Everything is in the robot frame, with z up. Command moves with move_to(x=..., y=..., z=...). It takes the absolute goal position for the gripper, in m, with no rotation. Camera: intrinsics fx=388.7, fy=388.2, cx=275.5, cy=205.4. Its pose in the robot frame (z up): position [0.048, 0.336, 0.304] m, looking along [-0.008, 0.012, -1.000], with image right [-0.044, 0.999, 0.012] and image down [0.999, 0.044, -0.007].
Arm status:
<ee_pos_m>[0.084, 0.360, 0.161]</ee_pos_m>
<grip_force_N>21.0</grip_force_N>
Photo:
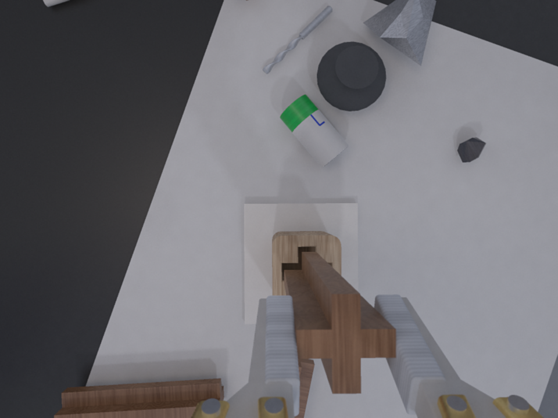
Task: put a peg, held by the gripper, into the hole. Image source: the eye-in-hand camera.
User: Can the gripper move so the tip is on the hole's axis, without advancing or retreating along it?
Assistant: move_to(x=0.084, y=0.360, z=0.161)

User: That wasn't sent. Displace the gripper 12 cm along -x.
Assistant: move_to(x=-0.036, y=0.360, z=0.161)
